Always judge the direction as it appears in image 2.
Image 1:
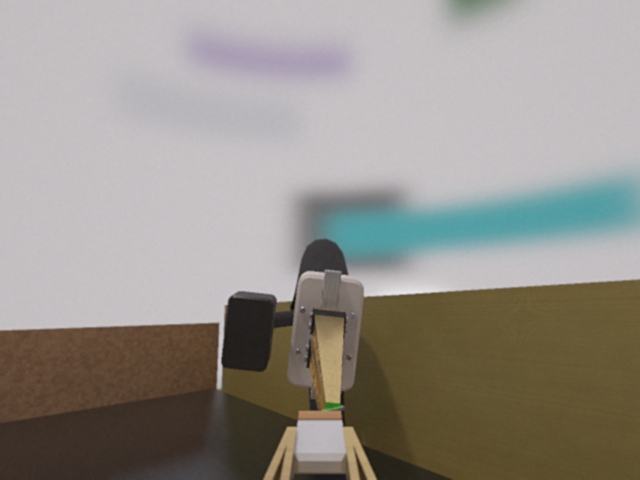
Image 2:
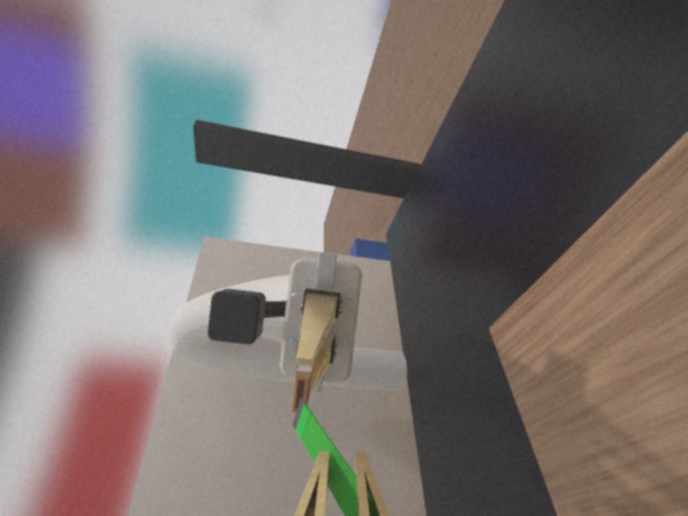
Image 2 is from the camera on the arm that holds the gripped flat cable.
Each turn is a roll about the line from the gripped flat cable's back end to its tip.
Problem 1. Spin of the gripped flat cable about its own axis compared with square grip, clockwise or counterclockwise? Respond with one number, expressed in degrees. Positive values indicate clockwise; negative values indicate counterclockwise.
19
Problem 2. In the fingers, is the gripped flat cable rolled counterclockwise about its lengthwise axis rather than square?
No
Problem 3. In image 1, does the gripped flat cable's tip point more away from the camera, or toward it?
Toward
